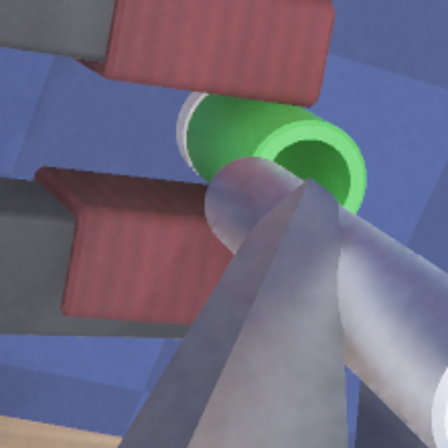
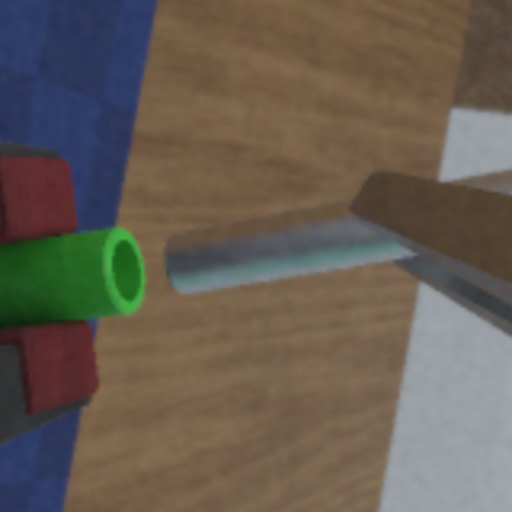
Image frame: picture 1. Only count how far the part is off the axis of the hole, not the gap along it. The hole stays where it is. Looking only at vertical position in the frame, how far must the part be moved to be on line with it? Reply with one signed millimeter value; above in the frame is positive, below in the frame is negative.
-1.7 mm
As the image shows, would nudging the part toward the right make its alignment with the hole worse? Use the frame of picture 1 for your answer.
No
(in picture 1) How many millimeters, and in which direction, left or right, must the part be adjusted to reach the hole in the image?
8.2 mm, right
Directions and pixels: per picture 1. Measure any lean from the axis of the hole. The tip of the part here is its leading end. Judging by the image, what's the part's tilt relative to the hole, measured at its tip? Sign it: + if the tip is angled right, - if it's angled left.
3°
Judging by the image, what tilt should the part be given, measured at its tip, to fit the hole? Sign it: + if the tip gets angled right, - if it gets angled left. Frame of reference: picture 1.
-3°
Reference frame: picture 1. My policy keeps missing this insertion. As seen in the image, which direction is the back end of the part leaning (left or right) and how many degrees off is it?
Left, 3 degrees
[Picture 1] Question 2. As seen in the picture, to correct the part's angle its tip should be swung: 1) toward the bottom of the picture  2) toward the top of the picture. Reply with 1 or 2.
2
